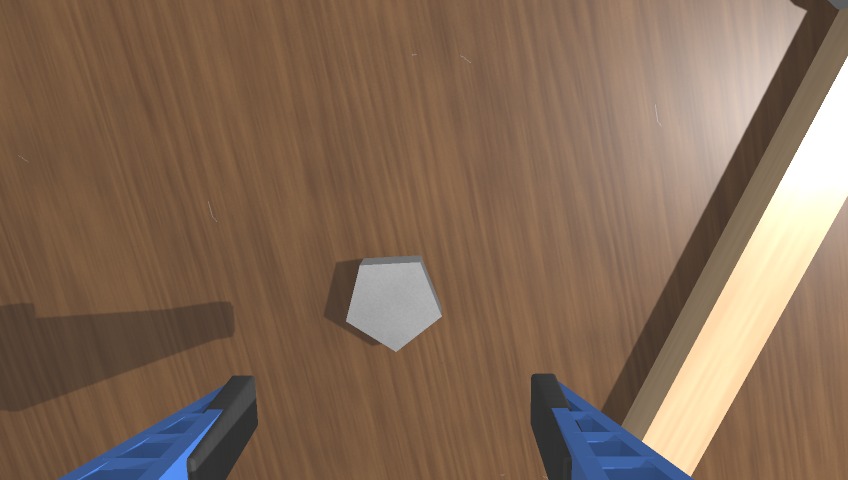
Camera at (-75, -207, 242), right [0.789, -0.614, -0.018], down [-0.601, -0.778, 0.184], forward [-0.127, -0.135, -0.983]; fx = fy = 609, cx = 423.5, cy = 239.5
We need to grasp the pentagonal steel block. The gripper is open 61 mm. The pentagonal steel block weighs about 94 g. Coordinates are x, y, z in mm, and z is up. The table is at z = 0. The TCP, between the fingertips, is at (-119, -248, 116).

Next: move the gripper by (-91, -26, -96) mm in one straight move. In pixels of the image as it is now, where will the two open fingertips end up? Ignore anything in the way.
(197, 471) and (348, 471)

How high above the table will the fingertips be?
20 mm

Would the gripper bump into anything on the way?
No.

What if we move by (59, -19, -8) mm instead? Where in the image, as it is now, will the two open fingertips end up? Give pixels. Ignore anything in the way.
(514, 301) and (785, 298)

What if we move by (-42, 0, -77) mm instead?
(229, 372) and (400, 371)

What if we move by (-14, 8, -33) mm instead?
(233, 356) and (453, 355)

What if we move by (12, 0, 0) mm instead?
(299, 368) and (576, 367)
